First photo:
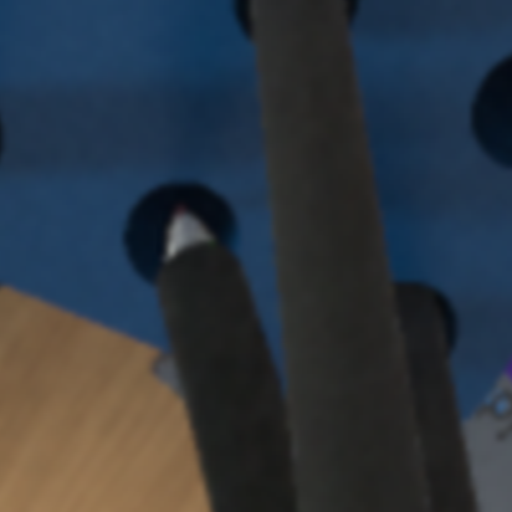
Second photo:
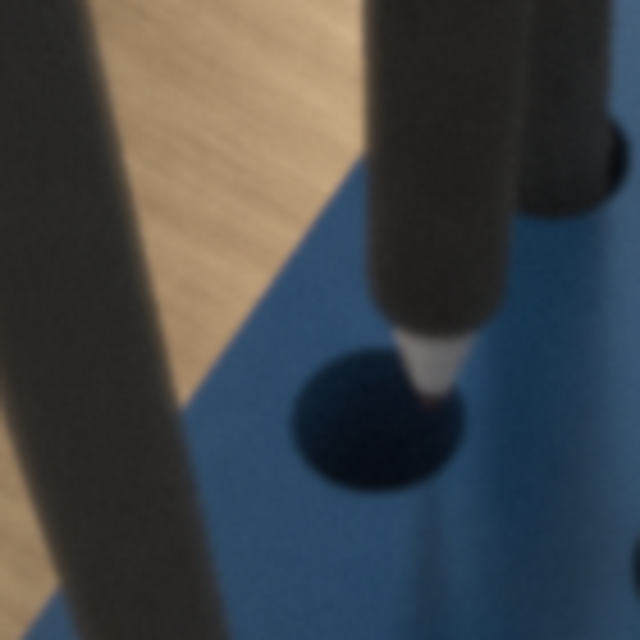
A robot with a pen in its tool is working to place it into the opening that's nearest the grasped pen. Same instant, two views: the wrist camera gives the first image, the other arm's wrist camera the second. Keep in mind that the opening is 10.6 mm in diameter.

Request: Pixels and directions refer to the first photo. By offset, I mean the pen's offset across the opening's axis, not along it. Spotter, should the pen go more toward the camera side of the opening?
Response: No
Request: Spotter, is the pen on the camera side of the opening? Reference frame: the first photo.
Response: Yes
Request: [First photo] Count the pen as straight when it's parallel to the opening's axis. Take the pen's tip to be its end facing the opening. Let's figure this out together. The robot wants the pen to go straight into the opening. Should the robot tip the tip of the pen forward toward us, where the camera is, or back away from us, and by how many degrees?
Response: Forward toward us, 3.0 degrees.
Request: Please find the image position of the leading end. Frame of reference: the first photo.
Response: (180, 211)
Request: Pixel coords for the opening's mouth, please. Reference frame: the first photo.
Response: (181, 238)
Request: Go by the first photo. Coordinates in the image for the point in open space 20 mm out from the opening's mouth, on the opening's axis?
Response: (185, 353)
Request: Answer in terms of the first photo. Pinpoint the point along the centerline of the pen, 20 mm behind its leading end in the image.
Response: (209, 313)
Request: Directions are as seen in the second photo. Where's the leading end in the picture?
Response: (433, 404)
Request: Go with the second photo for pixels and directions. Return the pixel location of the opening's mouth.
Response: (378, 419)
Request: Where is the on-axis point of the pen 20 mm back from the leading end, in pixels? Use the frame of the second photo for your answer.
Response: (438, 233)
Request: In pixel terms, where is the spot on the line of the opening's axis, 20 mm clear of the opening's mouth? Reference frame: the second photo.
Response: (358, 217)
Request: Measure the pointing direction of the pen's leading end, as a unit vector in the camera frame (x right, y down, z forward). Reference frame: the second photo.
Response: [-0.13, 0.40, 0.91]
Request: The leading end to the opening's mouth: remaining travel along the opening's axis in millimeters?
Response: 1.7 mm
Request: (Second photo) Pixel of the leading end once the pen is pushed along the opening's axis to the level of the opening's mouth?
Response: (434, 419)
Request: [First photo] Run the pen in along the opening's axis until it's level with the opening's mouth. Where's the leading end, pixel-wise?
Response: (180, 202)
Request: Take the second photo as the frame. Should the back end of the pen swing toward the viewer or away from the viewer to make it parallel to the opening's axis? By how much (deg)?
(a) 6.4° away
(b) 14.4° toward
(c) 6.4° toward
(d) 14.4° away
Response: a
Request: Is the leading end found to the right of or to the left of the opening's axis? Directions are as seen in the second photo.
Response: Right
